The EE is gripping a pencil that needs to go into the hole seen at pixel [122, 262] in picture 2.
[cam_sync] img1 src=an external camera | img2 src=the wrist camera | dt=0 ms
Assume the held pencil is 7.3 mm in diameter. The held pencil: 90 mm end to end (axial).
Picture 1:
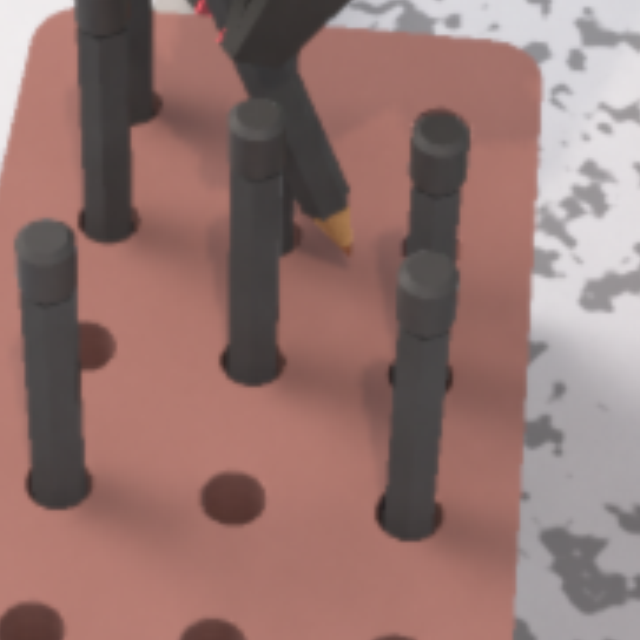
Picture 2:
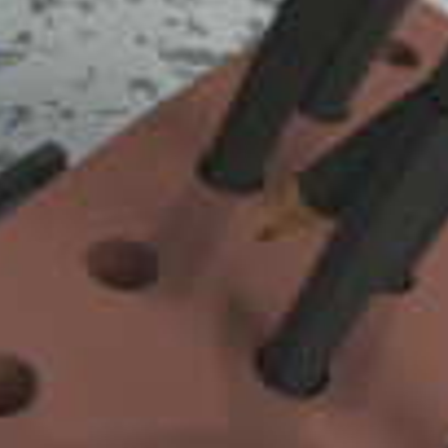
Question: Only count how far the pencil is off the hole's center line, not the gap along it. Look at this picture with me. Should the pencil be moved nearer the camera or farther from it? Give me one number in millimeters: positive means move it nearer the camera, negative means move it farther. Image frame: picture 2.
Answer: +4 mm

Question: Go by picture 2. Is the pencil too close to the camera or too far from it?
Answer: Too far

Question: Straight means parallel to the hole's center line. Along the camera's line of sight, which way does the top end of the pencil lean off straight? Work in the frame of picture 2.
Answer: Toward the camera

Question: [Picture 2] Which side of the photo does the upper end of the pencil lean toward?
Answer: The right.

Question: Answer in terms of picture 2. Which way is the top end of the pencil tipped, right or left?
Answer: It's tipped right.

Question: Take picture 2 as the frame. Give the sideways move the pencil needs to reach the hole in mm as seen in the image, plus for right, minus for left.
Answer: -13 mm

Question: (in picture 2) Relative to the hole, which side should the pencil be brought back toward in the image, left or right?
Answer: Left

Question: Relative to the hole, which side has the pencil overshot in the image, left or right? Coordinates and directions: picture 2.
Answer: Right
